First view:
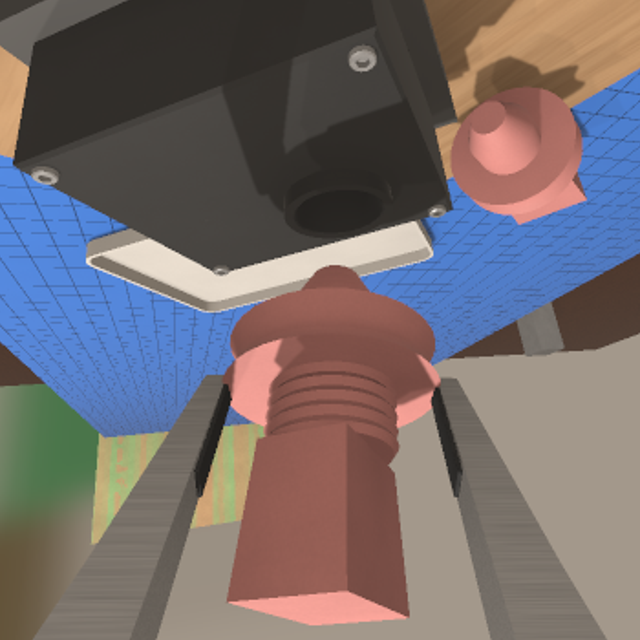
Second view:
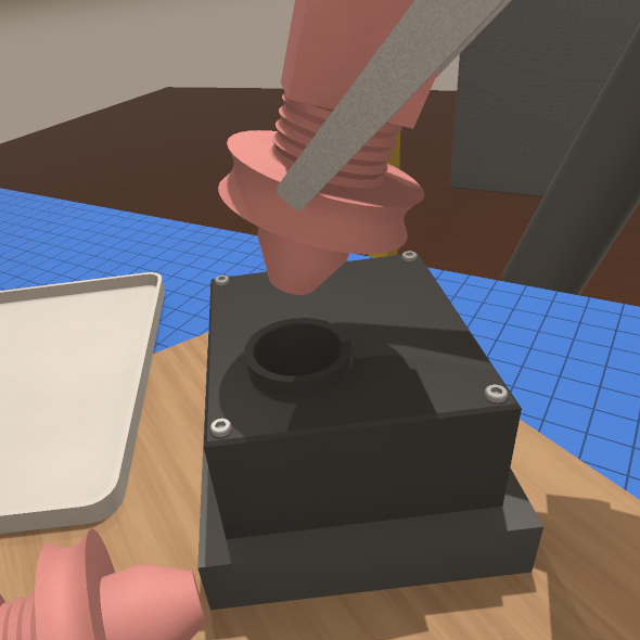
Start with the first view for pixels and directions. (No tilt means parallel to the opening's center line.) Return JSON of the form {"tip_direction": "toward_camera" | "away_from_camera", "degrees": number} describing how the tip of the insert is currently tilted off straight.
{"tip_direction": "away_from_camera", "degrees": 19}
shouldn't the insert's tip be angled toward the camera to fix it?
yes
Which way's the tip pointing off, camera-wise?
Away from the camera.
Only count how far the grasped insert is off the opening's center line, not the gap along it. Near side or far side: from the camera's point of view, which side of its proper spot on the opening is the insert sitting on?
Far side
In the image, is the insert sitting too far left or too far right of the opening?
Left
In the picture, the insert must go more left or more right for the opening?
More right
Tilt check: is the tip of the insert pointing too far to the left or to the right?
right
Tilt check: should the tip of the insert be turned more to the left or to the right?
left
